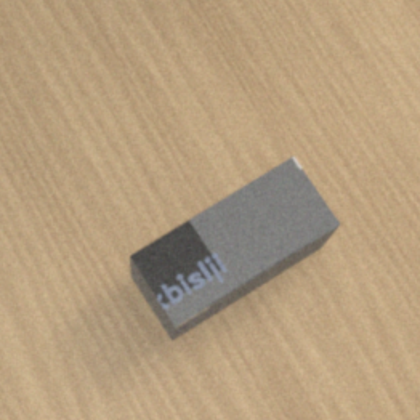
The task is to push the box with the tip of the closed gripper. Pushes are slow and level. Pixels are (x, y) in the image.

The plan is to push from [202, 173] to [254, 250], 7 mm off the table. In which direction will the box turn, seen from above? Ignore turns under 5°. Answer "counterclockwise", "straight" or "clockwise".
clockwise

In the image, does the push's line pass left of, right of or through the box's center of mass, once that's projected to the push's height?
Right of it
